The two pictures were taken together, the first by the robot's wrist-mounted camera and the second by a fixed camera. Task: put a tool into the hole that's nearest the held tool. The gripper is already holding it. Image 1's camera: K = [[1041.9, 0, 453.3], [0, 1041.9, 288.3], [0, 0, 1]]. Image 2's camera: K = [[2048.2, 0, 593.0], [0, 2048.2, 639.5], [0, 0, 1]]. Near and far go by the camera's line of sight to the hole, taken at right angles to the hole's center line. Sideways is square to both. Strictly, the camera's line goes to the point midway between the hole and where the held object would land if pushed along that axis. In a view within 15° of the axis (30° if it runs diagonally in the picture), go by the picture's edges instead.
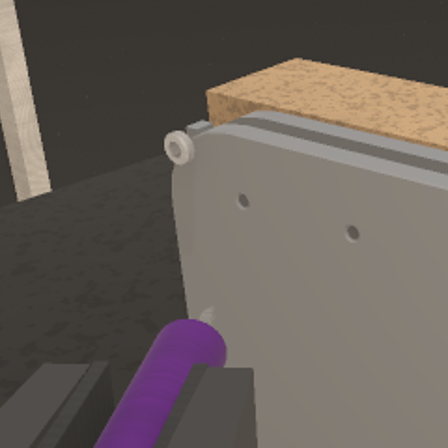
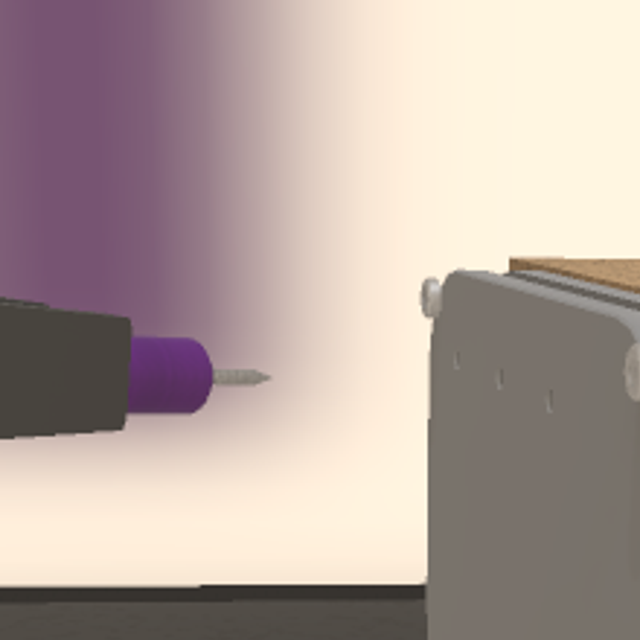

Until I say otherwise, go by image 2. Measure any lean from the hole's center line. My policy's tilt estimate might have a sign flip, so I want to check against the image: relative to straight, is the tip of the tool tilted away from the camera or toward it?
The tip is tilted away from the camera.
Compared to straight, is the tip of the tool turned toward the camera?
No
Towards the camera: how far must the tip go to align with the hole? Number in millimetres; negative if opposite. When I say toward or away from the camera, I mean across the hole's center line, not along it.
2.0
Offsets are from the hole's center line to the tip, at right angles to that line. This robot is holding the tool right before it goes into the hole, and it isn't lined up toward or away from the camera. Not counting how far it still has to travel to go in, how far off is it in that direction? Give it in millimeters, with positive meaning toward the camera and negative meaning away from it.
-2.0 mm
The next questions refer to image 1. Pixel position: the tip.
[212, 307]
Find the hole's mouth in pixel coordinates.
[351, 233]
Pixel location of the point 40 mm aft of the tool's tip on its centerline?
[145, 443]
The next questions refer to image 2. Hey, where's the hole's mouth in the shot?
[499, 377]
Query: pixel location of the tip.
[271, 377]
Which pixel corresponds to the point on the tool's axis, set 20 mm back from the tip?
[159, 375]
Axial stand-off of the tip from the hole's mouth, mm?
33.0 mm
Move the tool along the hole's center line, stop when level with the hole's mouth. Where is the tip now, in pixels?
[495, 376]
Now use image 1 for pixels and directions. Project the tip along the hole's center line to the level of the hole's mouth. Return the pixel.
[342, 231]
